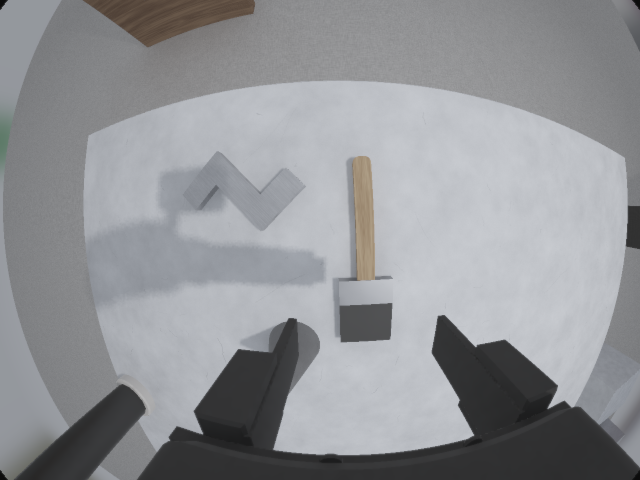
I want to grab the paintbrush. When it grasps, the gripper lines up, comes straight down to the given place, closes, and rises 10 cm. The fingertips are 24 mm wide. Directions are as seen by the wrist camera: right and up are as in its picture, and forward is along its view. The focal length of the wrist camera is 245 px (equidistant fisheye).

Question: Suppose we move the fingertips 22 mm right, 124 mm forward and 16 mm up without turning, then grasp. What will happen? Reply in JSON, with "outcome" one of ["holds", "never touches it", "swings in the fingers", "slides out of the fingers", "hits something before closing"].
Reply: {"outcome": "holds"}

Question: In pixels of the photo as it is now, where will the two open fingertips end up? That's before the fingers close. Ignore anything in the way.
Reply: (330, 275) and (401, 275)

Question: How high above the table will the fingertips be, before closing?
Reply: 9 mm

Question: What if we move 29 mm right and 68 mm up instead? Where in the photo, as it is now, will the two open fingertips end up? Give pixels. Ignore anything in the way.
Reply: (354, 207) and (481, 211)

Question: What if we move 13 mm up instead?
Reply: (297, 315) and (436, 313)

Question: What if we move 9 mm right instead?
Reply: (314, 338) and (448, 333)

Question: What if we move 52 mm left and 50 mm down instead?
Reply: (219, 401) and (337, 415)

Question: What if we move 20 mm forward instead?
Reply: (300, 325) and (420, 323)

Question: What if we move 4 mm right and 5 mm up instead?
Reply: (306, 330) and (442, 326)

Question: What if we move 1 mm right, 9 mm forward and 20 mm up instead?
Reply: (300, 299) and (432, 297)
